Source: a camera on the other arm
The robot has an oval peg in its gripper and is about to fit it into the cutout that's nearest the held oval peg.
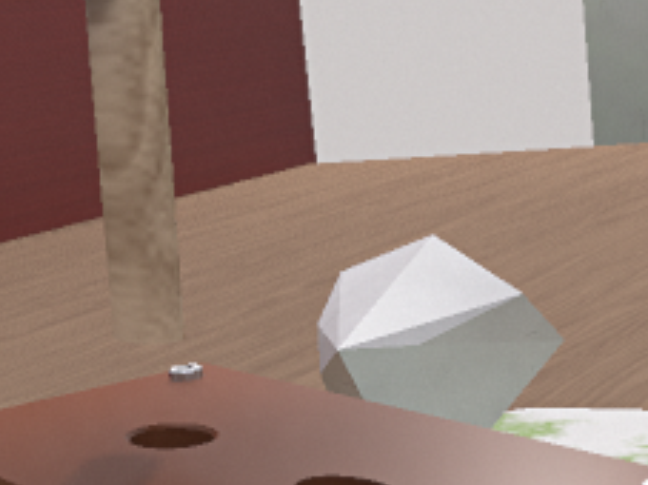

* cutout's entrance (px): (171, 435)
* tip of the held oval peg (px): (148, 336)
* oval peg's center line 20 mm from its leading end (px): (133, 138)
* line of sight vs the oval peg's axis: 80°
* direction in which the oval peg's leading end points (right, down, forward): [0.06, 0.98, 0.21]
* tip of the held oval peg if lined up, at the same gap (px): (159, 346)
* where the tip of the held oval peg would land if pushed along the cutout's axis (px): (160, 423)
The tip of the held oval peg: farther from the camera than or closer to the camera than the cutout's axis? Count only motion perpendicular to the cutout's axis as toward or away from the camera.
farther
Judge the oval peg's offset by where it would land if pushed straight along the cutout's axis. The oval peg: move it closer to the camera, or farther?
Closer
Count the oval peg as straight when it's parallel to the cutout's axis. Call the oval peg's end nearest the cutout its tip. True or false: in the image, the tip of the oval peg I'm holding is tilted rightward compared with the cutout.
False
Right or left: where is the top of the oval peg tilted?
right
